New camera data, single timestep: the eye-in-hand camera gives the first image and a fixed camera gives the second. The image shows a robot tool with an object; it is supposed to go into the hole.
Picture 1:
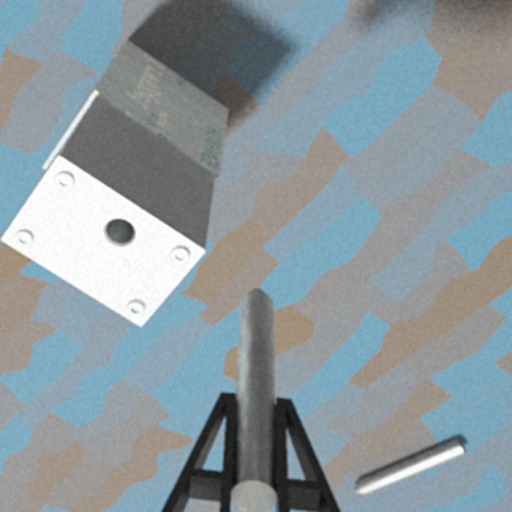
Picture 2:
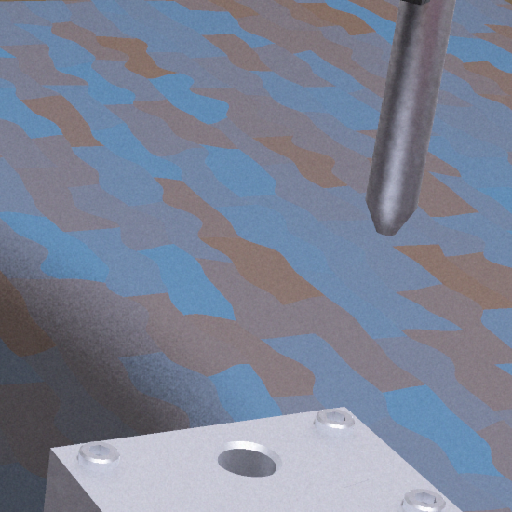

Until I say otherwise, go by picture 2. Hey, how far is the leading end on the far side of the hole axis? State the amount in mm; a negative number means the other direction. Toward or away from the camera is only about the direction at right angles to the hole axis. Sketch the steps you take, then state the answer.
Picture 2: leading end at [386, 231], hole at [247, 458]
Picture 1: leading end at [257, 292], hole at [119, 232]
Let g be the gap along the axis, d the offset away from picture 2's camera, and s the offset to the right in picture 2
s ≈ 15.6 mm
In picture 2 it looks 40.9 mm out along the axis: 0.87 g + 0.49 d - 0.02 s = 40.9
In picture 1 it looks 3.2 mm out along the axis: 0.54 g - 0.53 d + 0.66 s = 3.2
Solving: g = 25.3 mm, d = 39.2 mm
=> 39.2
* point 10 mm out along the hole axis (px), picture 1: [113, 250]
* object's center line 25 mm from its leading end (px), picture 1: [256, 354]
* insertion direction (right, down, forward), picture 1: [0.11, -0.40, 0.91]
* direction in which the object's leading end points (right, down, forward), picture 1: [0.11, -0.40, 0.91]
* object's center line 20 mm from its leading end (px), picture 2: [406, 118]
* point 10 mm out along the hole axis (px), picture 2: [256, 401]
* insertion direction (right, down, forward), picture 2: [-0.10, 0.91, 0.40]
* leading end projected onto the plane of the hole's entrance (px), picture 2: [361, 365]
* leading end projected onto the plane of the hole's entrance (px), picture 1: [258, 243]
